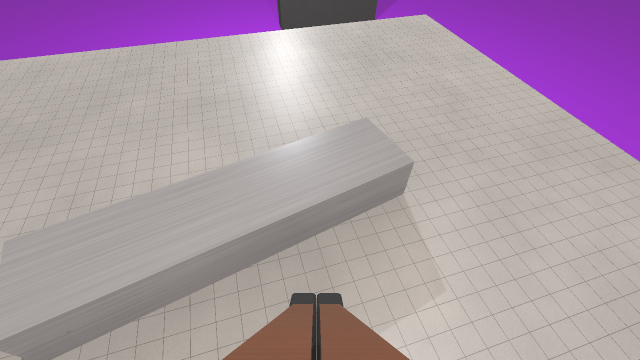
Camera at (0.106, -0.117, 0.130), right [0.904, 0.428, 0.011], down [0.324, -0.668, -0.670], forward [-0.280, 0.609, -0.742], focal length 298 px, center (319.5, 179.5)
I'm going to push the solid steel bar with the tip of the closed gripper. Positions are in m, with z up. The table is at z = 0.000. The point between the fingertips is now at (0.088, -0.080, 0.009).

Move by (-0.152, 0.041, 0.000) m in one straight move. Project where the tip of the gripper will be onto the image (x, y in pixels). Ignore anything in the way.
(125, 137)

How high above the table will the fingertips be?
0.009 m

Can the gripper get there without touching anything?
No.

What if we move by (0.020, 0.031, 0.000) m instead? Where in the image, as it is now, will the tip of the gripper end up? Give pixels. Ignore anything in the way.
(388, 263)
